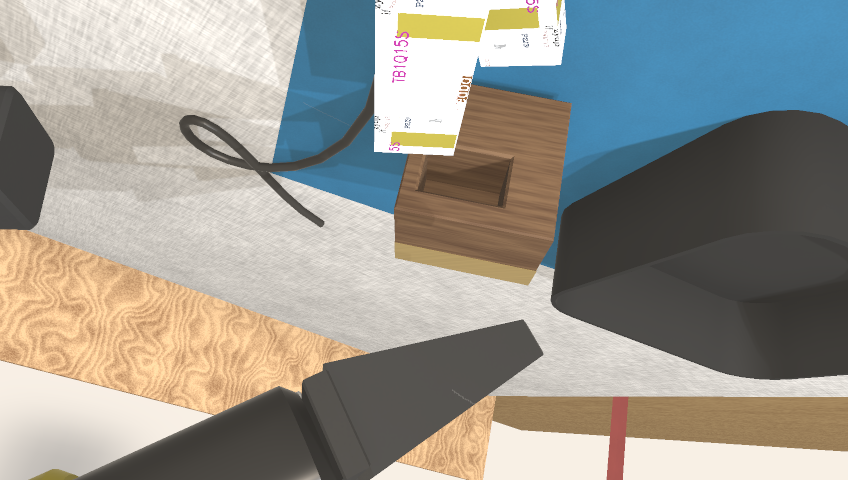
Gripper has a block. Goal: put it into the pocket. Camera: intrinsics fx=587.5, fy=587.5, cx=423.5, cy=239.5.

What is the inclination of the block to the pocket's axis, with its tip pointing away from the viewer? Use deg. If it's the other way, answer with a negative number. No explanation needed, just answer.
0
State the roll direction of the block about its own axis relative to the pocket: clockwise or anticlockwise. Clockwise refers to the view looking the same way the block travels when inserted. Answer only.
Anticlockwise
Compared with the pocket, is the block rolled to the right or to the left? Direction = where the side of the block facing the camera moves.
Right
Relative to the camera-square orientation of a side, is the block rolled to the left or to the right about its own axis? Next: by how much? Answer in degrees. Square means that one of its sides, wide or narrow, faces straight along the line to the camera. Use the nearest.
Right, 5 degrees
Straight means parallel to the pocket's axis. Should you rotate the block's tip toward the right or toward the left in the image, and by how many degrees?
Toward the right, 3°
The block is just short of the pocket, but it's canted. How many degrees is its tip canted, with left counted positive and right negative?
+3°
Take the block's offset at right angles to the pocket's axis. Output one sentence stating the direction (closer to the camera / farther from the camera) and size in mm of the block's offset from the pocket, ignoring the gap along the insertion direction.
The block is 7.5 mm farther from the camera.
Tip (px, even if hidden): (414, 134)
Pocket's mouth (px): (465, 172)
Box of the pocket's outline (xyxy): [417, 141, 511, 205]
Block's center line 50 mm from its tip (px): (425, 38)
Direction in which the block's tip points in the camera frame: [-0.08, 0.38, 0.92]
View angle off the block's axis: 33 degrees
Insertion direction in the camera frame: [-0.03, 0.39, 0.92]
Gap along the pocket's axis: 11.1 mm
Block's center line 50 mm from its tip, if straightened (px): (416, 36)
